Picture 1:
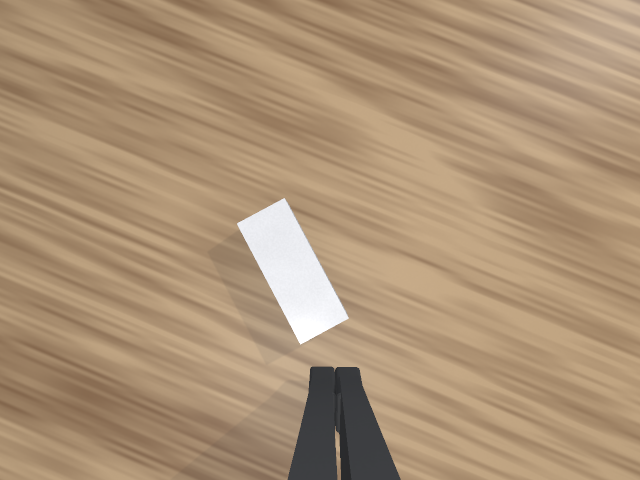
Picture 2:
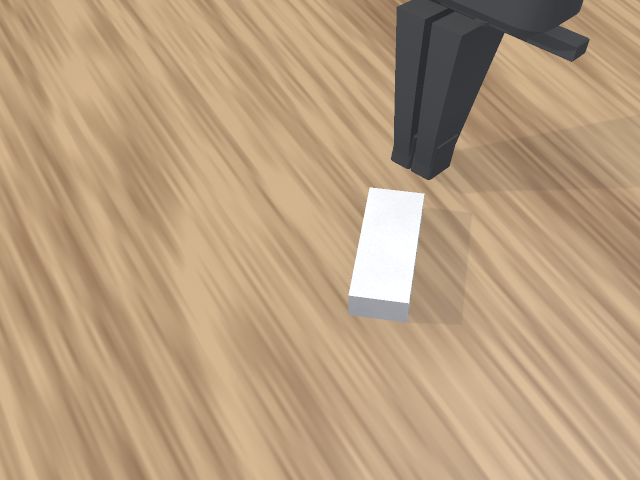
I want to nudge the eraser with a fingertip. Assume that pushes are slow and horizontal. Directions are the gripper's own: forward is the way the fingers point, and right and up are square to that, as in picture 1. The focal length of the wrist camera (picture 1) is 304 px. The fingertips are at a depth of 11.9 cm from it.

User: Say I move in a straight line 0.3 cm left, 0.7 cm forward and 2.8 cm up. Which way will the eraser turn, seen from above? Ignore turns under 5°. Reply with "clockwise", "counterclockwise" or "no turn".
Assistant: counterclockwise
